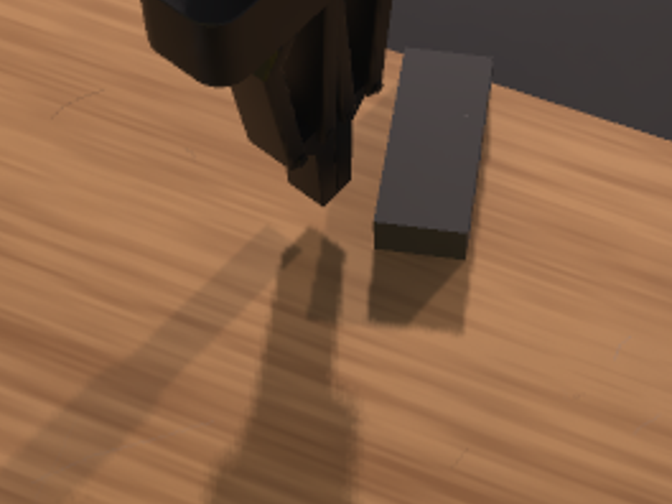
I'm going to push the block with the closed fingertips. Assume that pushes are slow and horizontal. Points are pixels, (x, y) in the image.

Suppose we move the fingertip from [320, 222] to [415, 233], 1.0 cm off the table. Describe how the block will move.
It slides, and turns counterclockwise by about 25° (seen from above).
